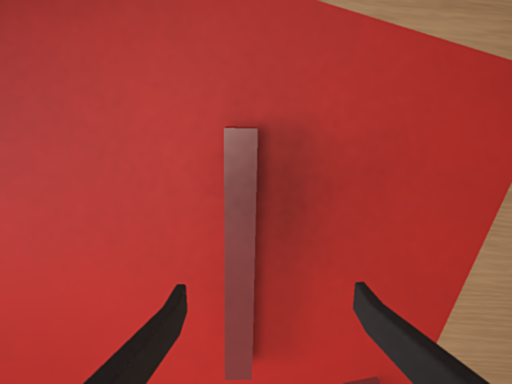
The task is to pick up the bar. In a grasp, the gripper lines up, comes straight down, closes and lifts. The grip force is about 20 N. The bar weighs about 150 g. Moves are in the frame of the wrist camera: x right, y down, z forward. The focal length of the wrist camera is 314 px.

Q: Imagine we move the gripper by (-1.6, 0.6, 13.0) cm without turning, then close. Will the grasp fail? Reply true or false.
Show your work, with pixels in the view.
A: Open fingertips: (201, 255) and (291, 254)
Their height above the table: 0.7 cm
Way in: clear.
The fingers overlap it by 2.1 cm from their tips.
Width at the pads: 2.5 cm
Once gripped, the pads press on it head-on.
Weight: about 150 g
Center of mass: (239, 259), 0.1 cm horizontally from the middle of where it's gripped
The pads can hold that.
Answer: false
